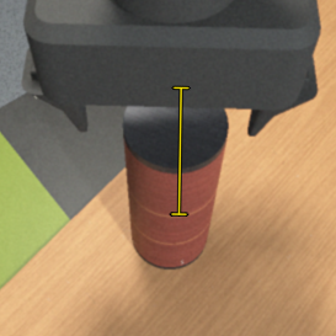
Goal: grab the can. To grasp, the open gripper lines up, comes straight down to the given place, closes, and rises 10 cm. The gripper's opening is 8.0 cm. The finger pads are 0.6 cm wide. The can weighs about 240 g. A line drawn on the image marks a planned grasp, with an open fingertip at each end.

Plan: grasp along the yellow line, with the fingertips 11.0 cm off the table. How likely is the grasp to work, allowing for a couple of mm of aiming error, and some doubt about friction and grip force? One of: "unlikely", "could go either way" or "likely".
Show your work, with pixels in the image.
Open fingertips: (179, 214) and (181, 87)
Way in: clear.
The fingers overlap it by 2.4 cm from their tips.
Width at the pads: 5.2 cm
Once gripped, the pads press on it head-on.
Weight: about 240 g
Center of mass: (172, 187), 0.3 cm horizontally from the middle of where it's gripped
The pads can hold that.
Answer: likely
